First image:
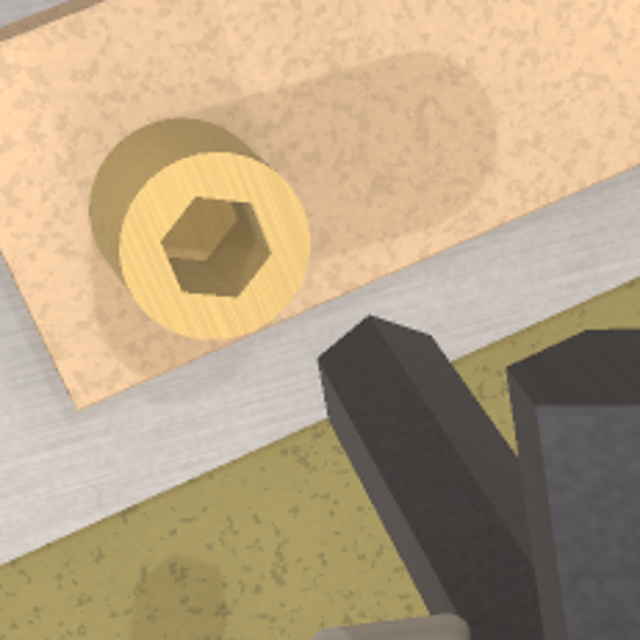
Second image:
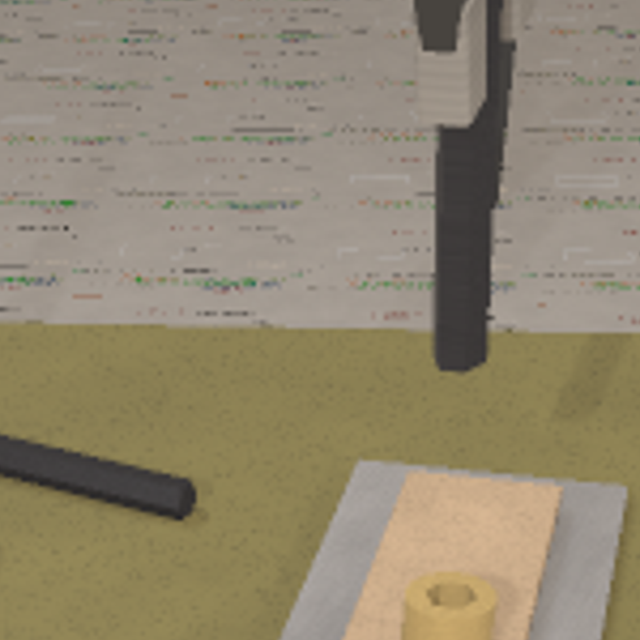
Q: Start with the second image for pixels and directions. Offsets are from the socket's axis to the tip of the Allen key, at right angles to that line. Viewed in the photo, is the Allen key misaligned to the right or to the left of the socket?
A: Left
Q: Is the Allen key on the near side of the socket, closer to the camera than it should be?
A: No
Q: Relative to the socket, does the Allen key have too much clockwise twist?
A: Yes.
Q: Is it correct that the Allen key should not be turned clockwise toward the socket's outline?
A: Yes
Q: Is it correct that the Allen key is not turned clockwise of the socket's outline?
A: No
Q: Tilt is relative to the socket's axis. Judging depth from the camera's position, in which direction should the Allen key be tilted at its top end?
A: Away from the camera's position
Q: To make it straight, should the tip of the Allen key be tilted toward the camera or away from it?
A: The tip should be tilted 6° toward the camera.
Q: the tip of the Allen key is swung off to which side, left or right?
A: right
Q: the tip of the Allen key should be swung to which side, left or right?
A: left
